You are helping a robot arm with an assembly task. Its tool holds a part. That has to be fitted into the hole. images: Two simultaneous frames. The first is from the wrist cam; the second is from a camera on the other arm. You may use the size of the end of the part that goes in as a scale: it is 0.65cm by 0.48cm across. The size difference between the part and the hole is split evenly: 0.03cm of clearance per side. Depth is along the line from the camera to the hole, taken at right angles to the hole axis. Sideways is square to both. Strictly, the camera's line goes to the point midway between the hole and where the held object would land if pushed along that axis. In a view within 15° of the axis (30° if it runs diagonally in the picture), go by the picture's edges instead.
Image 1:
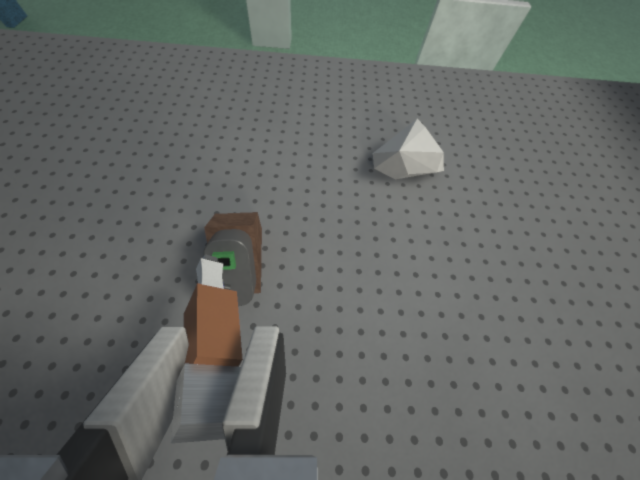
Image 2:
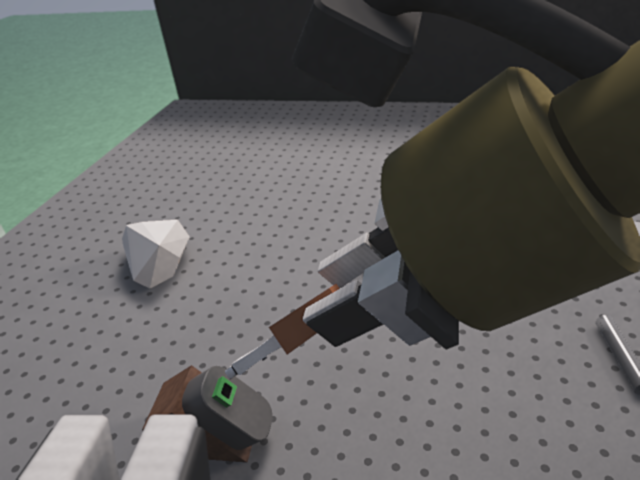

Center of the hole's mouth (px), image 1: x=223, y=262
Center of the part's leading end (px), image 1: x=209, y=259
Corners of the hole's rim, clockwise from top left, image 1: x=216, y=258, x=229, y=257, x=230, y=265, x=217, y=266
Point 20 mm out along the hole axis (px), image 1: x=214, y=281
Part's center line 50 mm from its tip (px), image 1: x=211, y=333
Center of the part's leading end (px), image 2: x=229, y=373
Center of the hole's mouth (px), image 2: x=226, y=390
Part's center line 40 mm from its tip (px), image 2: x=295, y=328
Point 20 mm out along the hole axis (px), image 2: x=253, y=375
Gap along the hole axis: 14.2 mm
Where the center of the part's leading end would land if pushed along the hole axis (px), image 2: x=211, y=384
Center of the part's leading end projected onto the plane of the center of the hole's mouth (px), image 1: x=216, y=247
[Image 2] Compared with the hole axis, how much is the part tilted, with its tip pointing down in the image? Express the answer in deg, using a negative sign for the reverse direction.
4
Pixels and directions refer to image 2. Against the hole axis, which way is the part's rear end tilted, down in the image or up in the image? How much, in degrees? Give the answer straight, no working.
Up, 4°
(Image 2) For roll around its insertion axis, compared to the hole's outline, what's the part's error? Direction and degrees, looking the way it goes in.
Clockwise 30°
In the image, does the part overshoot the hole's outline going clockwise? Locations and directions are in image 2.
Yes.
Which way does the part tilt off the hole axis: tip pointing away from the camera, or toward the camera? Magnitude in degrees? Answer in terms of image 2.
Toward, 15°
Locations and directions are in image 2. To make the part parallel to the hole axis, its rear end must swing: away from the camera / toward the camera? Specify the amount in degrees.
Toward, 15°
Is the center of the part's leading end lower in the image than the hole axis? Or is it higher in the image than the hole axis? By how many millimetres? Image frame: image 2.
Higher, 6.4 mm
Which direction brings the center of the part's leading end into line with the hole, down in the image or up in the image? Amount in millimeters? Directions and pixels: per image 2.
Down, 6.4 mm
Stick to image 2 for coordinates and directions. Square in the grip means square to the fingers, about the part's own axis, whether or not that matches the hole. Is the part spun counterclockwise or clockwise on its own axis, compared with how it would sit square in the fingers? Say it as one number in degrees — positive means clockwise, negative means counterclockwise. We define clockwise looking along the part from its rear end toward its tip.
31
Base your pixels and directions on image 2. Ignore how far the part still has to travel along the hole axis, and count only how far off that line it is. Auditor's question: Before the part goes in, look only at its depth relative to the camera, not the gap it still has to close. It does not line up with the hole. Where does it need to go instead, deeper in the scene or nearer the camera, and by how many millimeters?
Deeper in the scene, 7.3 mm
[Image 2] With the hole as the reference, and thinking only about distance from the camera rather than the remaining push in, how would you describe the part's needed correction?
Further from the camera
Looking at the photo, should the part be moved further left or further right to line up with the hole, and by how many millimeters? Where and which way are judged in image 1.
Further right, 6.9 mm
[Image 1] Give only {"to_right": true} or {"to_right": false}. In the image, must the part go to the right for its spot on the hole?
{"to_right": true}
